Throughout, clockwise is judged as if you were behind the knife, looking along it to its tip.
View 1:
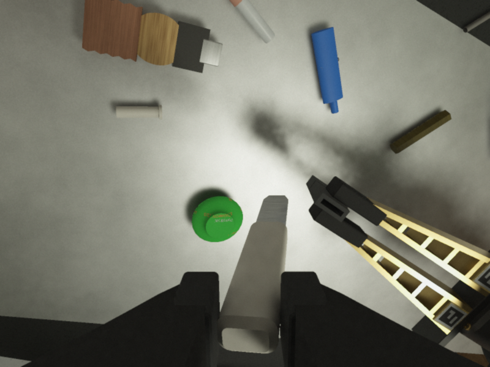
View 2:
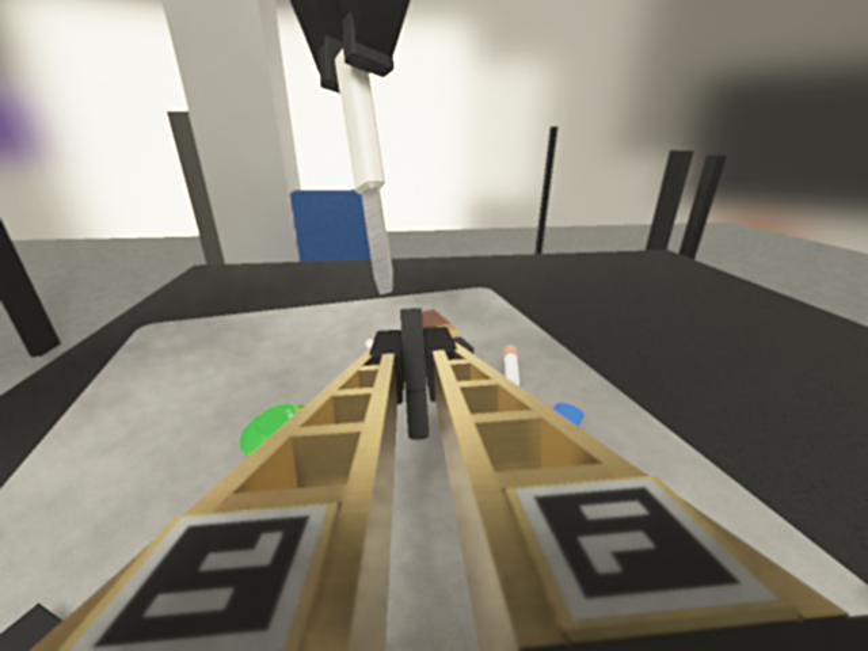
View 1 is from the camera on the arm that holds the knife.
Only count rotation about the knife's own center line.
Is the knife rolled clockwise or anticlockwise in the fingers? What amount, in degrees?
Anticlockwise, 2 degrees
